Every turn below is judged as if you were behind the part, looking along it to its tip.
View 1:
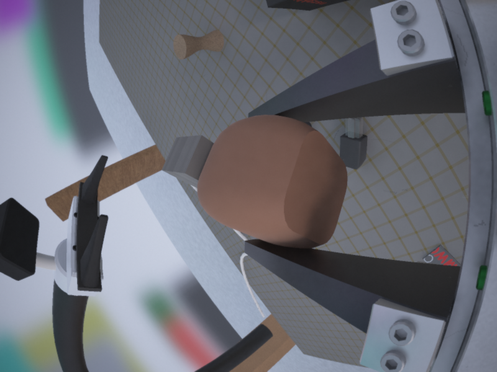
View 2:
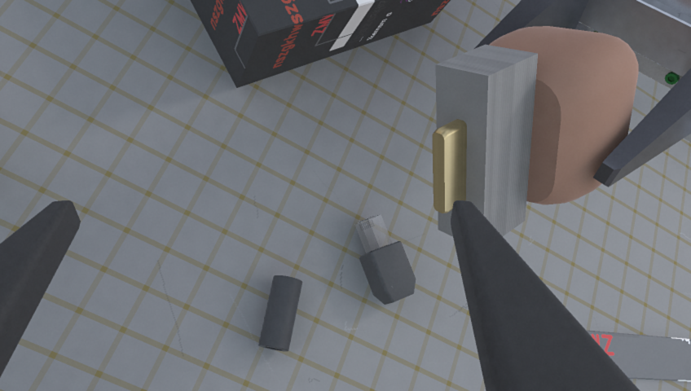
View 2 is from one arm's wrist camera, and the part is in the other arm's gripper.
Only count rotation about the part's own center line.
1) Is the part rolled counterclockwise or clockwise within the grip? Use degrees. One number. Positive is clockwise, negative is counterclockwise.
+22
